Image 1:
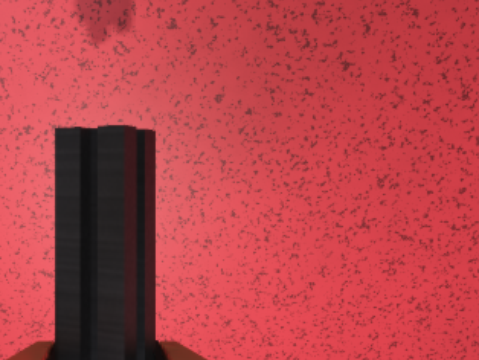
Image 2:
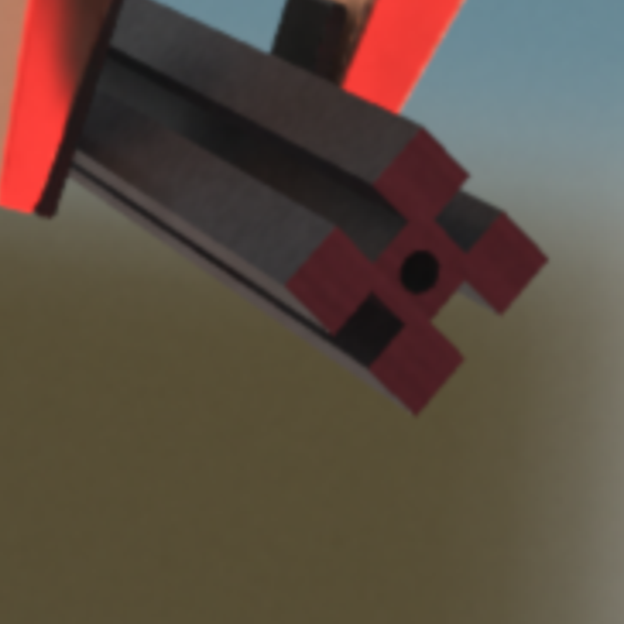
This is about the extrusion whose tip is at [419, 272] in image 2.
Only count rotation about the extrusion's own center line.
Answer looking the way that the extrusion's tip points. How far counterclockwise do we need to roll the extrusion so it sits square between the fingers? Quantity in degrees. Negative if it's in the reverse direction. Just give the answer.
-27.2
